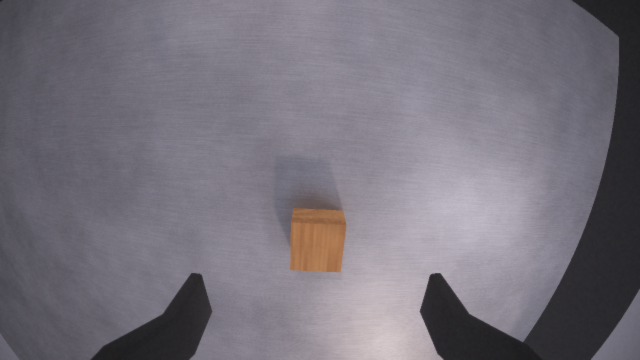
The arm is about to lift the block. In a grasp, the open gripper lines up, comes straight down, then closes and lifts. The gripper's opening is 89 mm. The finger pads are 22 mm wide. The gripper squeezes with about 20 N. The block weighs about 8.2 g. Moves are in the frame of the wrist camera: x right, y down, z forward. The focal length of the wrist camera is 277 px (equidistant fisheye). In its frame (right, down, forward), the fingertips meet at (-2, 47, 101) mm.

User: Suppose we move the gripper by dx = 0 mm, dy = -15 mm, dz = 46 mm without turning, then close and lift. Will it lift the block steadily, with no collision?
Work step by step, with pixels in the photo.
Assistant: Open fingertips: (236, 237) and (396, 237)
Their height above the table: 8 mm
Way in: clear.
The fingers overlap it by 9 mm from their tips.
Width at the pads: 27 mm
Once gripped, the pads press on it head-on.
Weight: about 8.2 g
Center of mass: (316, 240), 1 mm horizontally from the middle of where it's gripped
The pads can hold that.
Answer: Yes.
